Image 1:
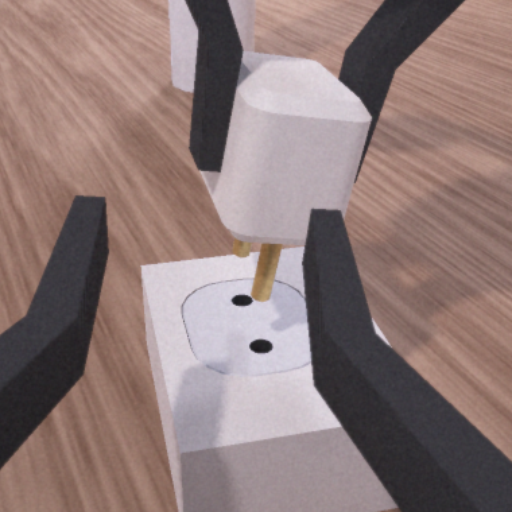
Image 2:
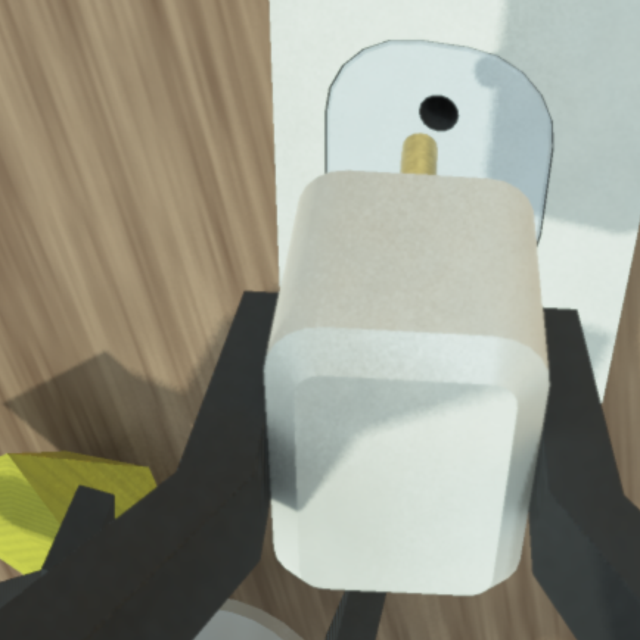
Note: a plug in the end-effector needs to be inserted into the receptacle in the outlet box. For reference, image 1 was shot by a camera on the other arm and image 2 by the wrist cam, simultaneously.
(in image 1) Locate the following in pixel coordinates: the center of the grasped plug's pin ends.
x=249, y=275

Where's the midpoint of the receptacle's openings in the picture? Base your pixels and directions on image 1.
x=251, y=322

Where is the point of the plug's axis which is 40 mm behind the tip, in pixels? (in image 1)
x=285, y=111

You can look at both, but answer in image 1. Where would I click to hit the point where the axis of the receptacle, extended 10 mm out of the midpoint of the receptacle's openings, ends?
x=251, y=286

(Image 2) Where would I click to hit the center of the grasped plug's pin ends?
x=416, y=211

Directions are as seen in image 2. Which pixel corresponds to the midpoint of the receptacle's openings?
x=434, y=175

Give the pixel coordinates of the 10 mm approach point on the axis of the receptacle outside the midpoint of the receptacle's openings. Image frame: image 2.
x=418, y=214

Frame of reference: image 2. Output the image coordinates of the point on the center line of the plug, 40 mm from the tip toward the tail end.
x=404, y=435

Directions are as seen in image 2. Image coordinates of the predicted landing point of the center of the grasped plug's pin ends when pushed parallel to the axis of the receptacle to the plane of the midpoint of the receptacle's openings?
x=435, y=164

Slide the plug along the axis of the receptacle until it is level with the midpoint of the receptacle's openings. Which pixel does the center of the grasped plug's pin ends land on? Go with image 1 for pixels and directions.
x=249, y=318

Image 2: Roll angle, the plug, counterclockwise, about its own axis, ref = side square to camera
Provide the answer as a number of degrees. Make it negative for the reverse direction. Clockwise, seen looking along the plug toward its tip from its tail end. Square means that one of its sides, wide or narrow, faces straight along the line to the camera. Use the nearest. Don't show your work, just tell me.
0.0

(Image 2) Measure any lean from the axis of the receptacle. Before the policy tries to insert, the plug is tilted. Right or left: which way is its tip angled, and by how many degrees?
Left, 10.6 degrees

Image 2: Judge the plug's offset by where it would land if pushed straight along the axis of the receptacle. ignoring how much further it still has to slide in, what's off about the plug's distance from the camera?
it's too close

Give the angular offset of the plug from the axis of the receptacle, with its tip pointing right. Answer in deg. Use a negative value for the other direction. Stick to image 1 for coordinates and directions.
-10.6

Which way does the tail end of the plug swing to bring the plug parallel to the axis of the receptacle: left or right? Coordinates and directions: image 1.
Left
